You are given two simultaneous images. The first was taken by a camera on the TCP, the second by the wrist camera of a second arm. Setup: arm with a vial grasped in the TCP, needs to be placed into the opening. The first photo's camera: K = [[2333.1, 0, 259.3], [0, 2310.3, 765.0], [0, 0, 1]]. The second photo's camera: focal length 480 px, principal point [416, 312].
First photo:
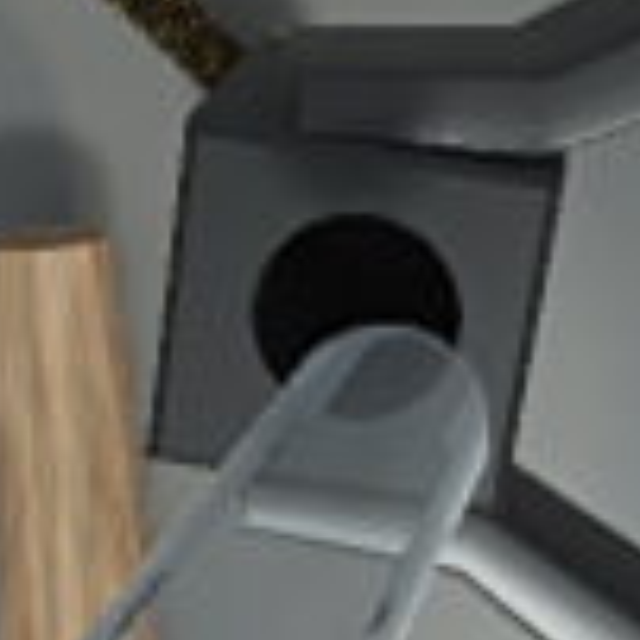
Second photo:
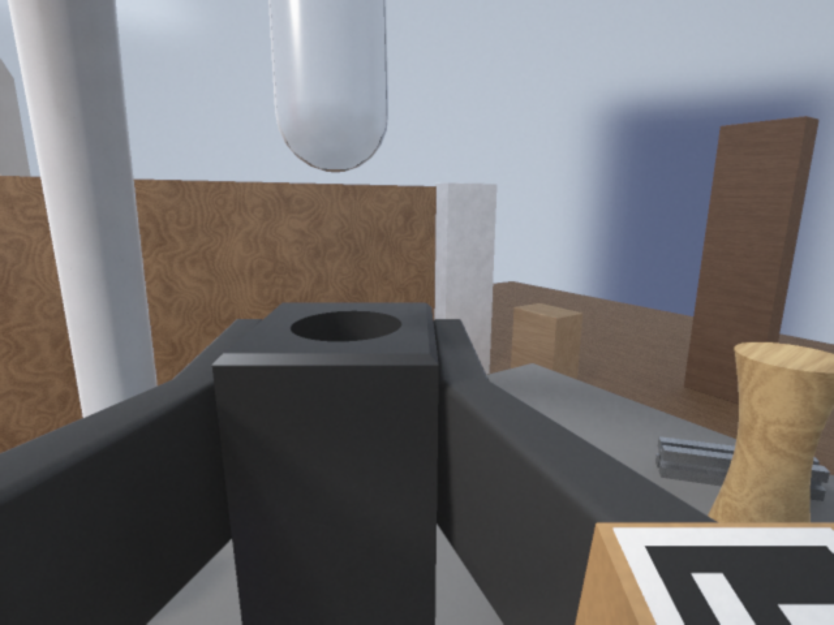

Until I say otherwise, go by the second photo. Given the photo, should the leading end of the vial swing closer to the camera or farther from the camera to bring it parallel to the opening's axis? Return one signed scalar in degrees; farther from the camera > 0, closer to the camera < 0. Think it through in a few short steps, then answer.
If it were straight, the vial would be seen about 92° from end-on
It's seen about 97° from end-on
Its back end leans 97 - 92 = 5° farther from the camera, so its leading end points closer to the camera
Answer: +5
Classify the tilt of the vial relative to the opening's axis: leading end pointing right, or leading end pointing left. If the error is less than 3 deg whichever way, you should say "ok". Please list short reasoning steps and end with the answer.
Leading end at [335, 170]
10 mm back along its center line: [331, 82]
If it were straight, that would be at [331, 80]
The difference has a component of 0.1 px right
At about 8.78 px/mm, that's 0.1 / 8.78 = 0.0 mm
Its back end leans asin(0.0 / 10) = 0° that way
Answer: ok
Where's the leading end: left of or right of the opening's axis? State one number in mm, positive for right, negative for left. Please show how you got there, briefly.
Leading end at [335, 170], opening at [346, 324]
Gap along the axis ≈ 20.6 mm
Pushed straight in, it lands at [341, 334]
Its miss has a component of 5.3 px left
Scale that way ≈ 7.46 px/mm
Offset = 5.3 / 7.46 = 0.7 mm
Answer: -0.7
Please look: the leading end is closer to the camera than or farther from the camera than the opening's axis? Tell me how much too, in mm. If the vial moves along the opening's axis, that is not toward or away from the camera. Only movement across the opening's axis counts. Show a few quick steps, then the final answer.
The second photo: leading end at [335, 170], opening at [346, 324]
The first photo: leading end at [401, 403], opening at [355, 318]
Let g be the gap along the axis, d the offset away from the second photo's camera, and s the offset to the right in the second photo
s ≈ -0.7 mm
In the second photo it looks 18.5 mm out along the axis: 0.96 g + 0.28 d = 18.5
In the first photo it looks 4.7 mm across the axis (right is positive): -0.94 d - 0.34 s = 4.7
Solving: g = 20.7 mm, d = -4.7 mm
Answer: Closer, 4.7 mm
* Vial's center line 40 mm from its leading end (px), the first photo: [267, 616]
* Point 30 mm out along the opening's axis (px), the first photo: [314, 432]
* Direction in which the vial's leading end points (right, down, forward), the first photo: [0.22, -0.41, 0.89]
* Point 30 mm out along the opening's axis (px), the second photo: [337, 93]
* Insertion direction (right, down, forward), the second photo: [0.00, 0.97, 0.25]
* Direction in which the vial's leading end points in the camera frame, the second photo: [0.01, 0.99, 0.16]
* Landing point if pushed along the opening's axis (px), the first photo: [420, 328]
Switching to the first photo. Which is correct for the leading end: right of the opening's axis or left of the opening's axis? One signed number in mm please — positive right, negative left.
+4.7
